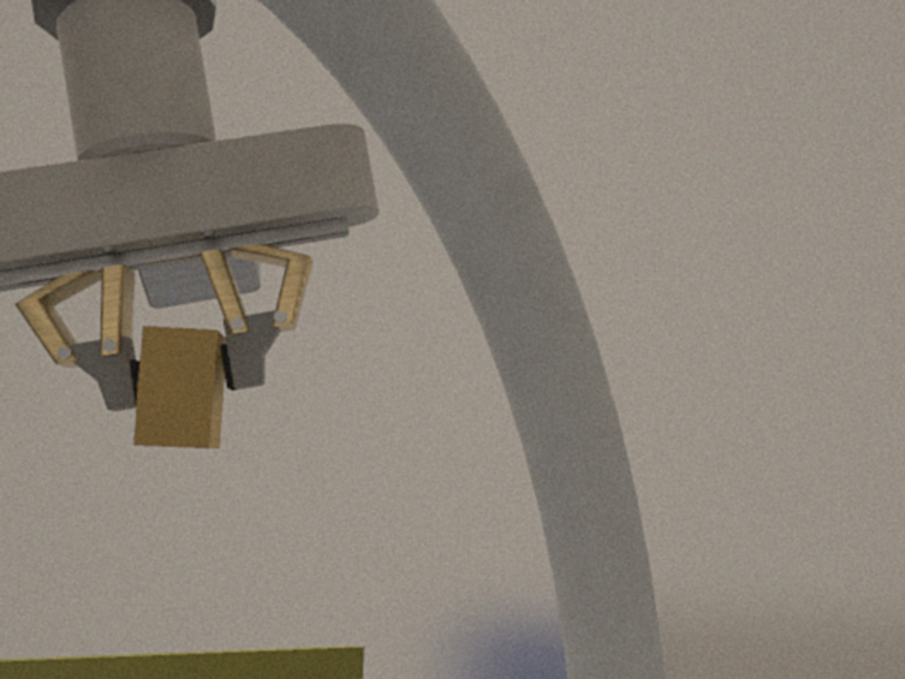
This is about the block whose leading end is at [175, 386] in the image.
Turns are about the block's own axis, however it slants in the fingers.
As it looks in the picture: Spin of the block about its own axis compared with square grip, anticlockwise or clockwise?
Clockwise
